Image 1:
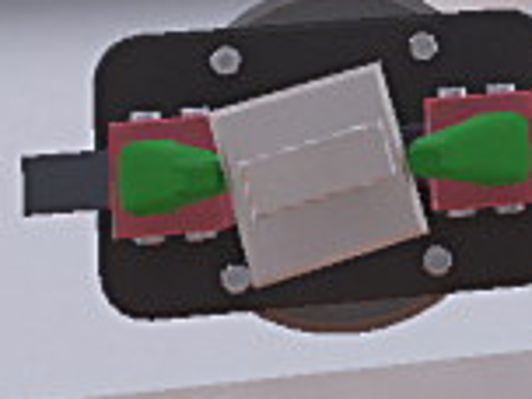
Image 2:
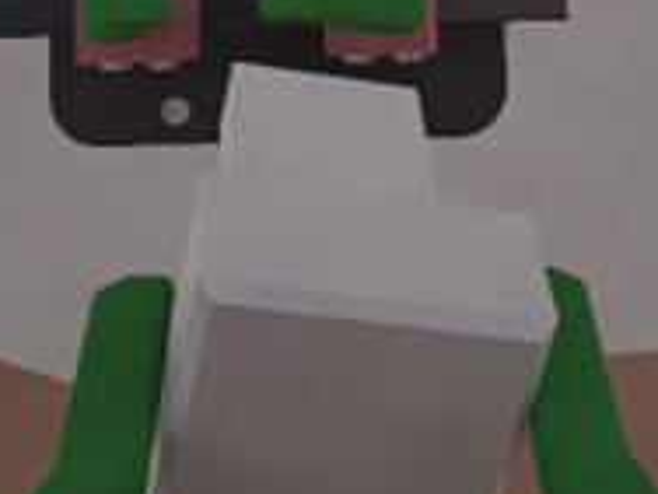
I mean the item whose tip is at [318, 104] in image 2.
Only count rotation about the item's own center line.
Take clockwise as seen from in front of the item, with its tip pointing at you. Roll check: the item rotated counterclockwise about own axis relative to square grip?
Yes
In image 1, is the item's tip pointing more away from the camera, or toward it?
Toward
